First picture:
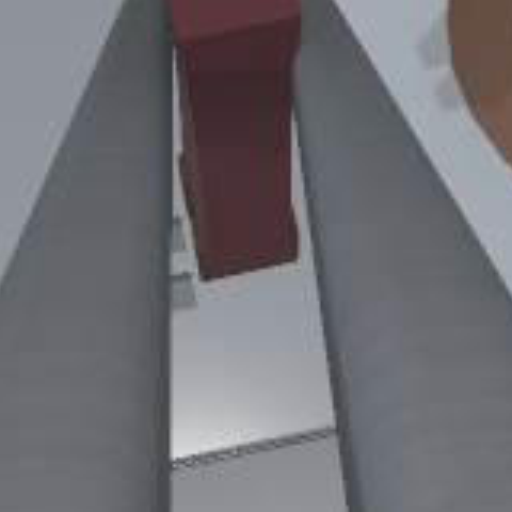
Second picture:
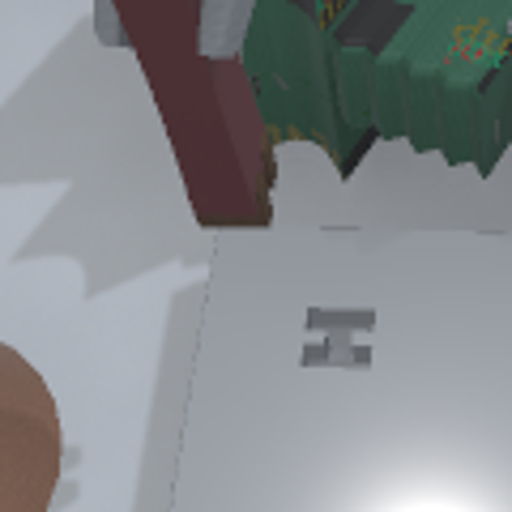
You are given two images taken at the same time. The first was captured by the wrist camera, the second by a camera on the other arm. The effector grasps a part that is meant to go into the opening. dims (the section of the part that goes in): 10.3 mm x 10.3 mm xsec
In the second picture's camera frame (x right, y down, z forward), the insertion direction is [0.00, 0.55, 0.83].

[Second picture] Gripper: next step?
Tilt the part's rear end 7° to the far side, pivoting on its bottom. Move the part 9.5 mm right and 6.6 mm to the near side. Then push it straight in.
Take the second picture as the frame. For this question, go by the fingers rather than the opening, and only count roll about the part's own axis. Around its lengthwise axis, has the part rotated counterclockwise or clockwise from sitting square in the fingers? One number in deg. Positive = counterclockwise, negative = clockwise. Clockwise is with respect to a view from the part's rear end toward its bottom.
9
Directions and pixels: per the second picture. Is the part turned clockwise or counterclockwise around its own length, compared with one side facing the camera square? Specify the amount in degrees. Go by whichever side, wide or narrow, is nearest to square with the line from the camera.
Clockwise, 23°
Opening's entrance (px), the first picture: (144, 269)
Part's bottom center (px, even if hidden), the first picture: (239, 225)
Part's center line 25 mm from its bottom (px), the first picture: (233, 134)
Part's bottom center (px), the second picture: (239, 199)
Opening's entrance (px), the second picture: (338, 337)
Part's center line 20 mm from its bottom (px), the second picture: (212, 120)
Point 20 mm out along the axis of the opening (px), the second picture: (323, 265)
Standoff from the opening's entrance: 31.6 mm
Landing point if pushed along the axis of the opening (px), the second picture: (273, 319)
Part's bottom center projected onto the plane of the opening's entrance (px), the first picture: (237, 279)
